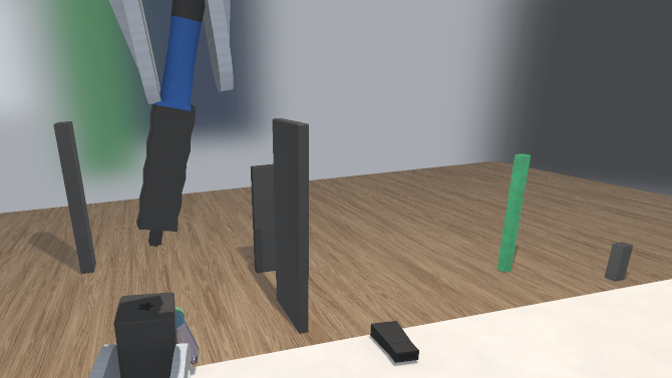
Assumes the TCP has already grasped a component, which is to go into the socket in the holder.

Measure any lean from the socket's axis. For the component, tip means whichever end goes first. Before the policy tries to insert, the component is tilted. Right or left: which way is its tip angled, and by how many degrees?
Left, 11.6 degrees
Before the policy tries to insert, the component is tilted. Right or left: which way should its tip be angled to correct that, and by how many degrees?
Right, 11.6 degrees
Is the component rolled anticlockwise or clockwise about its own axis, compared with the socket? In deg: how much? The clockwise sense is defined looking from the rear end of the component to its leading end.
Hard to tell from this view: somewhere between 3.0 degrees anticlockwise and 39.0 degrees anticlockwise. A closer look or another angle would help.
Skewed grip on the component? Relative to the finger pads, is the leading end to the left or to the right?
left
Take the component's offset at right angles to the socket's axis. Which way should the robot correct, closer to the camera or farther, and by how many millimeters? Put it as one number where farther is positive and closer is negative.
-9.3 mm
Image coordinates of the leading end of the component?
[154, 244]
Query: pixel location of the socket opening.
[145, 306]
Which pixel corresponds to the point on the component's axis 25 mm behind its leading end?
[164, 171]
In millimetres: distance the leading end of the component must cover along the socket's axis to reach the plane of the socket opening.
17.3 mm
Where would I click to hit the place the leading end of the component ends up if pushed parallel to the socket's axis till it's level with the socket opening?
[158, 291]
